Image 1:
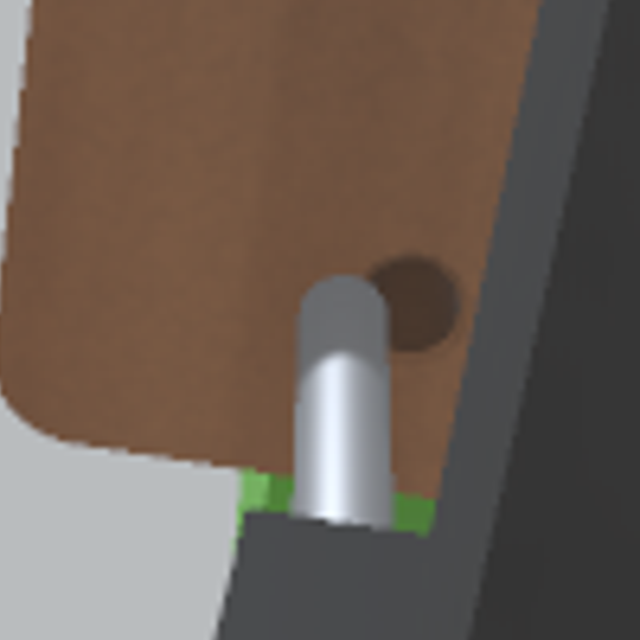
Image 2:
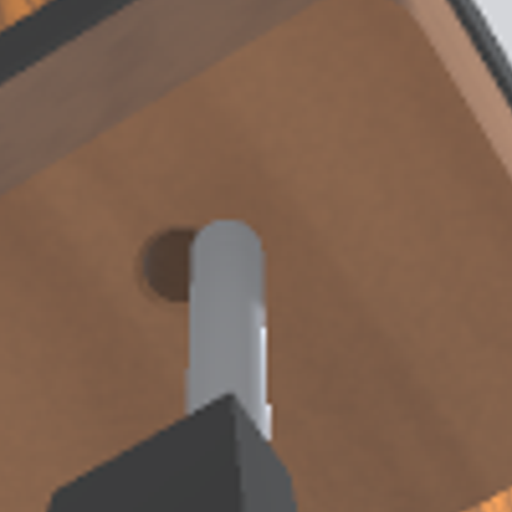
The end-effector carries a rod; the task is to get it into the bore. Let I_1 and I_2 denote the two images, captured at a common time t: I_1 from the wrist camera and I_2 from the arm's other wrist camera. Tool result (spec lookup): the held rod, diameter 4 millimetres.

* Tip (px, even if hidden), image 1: (343, 311)
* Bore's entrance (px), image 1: (410, 310)
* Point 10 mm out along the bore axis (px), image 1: (414, 403)
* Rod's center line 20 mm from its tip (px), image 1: (342, 511)
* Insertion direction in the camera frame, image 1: [0.00, -0.53, 0.85]
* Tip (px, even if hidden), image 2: (226, 248)
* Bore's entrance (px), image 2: (182, 270)
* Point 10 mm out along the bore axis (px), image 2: (179, 344)
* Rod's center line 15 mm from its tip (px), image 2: (227, 364)
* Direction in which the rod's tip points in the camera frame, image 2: [0.00, -0.53, 0.85]
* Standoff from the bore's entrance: 1.0 mm
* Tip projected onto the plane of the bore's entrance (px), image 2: (226, 241)
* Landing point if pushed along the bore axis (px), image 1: (343, 302)
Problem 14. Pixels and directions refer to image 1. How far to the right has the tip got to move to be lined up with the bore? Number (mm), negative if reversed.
3.1
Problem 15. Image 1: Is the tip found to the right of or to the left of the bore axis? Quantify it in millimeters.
Left, 3.1 mm
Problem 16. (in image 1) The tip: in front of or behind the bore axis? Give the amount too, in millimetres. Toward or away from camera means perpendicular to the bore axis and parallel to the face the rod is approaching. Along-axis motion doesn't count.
In front, 0.5 mm
